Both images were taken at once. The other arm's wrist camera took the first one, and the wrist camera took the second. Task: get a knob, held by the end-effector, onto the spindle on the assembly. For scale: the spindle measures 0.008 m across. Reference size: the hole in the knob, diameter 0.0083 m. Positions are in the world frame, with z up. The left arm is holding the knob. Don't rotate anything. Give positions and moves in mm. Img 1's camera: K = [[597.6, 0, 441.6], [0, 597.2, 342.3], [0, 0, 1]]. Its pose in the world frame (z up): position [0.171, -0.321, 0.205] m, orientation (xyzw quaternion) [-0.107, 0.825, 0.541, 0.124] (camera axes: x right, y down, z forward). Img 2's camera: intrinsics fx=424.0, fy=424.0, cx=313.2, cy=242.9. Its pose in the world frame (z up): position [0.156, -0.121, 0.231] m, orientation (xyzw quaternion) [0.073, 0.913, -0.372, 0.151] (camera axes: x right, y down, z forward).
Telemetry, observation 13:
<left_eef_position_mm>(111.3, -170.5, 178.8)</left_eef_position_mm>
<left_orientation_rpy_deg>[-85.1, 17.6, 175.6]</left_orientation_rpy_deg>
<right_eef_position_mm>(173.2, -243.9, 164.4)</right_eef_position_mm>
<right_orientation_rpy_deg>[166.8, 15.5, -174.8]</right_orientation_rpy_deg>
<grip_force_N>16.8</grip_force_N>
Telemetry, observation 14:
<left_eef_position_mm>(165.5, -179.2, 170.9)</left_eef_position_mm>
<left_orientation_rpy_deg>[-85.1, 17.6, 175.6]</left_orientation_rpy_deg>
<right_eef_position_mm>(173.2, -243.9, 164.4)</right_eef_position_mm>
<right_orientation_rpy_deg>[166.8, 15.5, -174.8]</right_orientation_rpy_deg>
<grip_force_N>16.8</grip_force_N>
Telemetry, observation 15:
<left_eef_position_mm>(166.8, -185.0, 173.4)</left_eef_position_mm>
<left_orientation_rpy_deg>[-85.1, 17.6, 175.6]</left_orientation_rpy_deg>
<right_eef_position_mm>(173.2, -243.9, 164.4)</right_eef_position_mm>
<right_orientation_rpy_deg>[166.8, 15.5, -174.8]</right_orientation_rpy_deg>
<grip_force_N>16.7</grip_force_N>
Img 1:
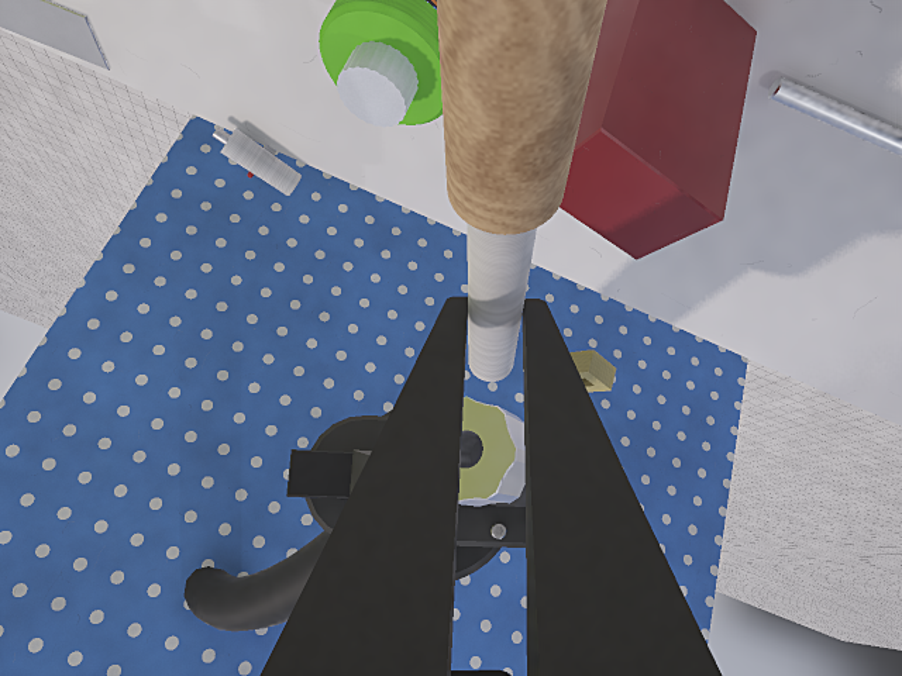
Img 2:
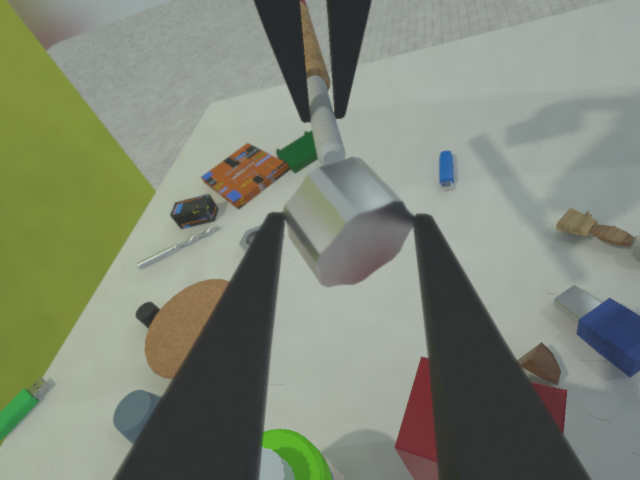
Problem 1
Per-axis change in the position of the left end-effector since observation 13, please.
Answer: (55.5, -14.5, -5.4)
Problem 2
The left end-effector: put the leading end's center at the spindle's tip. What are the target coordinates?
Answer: (167.4, -214.4, 164.3)
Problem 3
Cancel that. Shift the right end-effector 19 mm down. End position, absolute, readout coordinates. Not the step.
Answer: (173.2, -243.9, 145.4)
